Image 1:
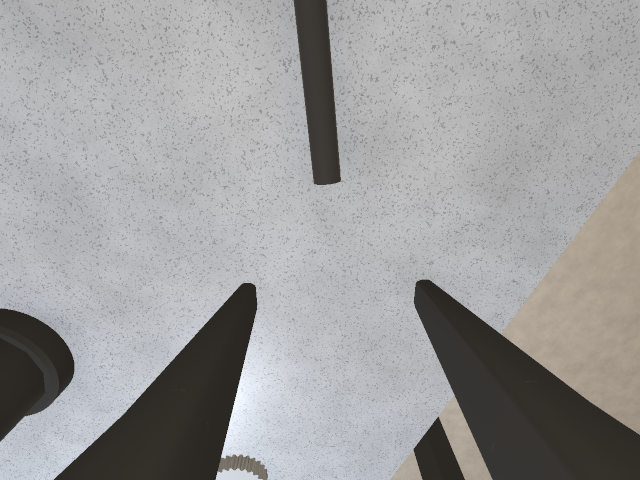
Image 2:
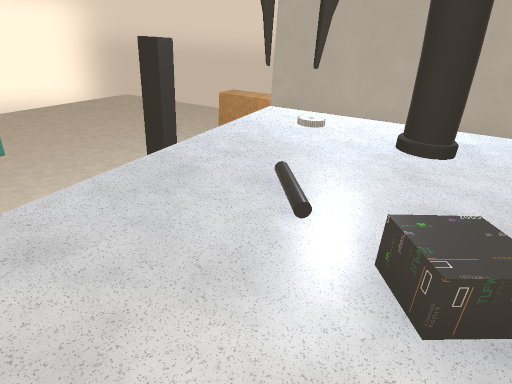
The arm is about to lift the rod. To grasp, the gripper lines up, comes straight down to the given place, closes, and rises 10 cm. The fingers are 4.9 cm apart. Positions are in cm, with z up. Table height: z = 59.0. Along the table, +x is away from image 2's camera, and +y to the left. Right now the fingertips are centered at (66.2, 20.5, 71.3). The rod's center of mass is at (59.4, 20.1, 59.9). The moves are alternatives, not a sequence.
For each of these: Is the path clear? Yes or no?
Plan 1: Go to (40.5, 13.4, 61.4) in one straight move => No
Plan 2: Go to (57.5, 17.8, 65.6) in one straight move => Yes
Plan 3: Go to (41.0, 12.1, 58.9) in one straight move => No
